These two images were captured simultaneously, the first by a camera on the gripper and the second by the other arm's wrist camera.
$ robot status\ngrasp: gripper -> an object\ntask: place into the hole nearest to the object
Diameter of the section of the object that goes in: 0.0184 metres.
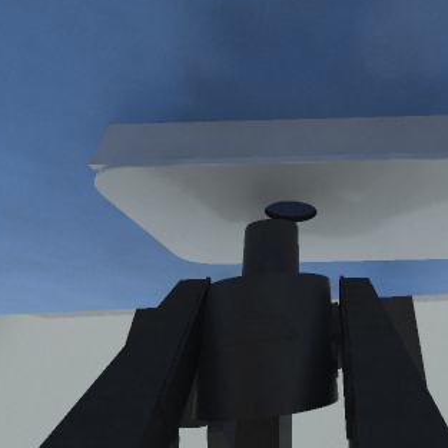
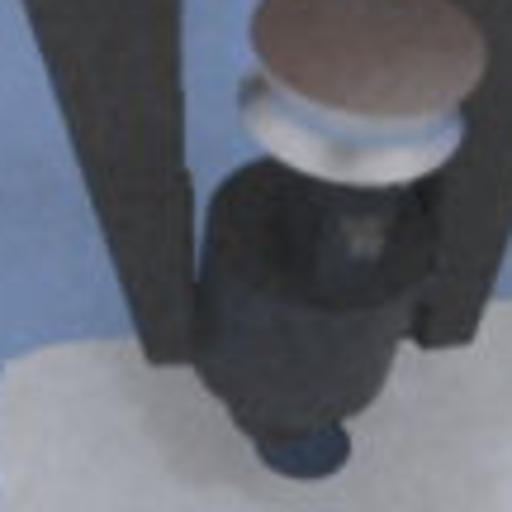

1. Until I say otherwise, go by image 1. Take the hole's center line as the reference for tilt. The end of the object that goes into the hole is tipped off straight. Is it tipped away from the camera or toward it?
toward
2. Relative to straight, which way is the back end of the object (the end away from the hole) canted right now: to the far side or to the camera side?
Far side
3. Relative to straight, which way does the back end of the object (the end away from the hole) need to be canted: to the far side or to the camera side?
Camera side
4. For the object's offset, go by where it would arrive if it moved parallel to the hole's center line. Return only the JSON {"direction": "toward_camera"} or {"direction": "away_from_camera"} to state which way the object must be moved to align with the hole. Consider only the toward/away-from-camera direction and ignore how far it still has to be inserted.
{"direction": "away_from_camera"}
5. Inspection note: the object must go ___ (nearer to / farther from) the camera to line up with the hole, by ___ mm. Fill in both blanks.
Farther from, 2.4 mm
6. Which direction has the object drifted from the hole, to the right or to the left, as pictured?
It has drifted to the left.
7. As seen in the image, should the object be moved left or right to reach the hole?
Right
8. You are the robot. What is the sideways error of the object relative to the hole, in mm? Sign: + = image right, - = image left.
-6.4 mm
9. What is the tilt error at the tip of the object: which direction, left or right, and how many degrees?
Left, 4°
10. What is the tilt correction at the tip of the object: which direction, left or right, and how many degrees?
Right, 4°
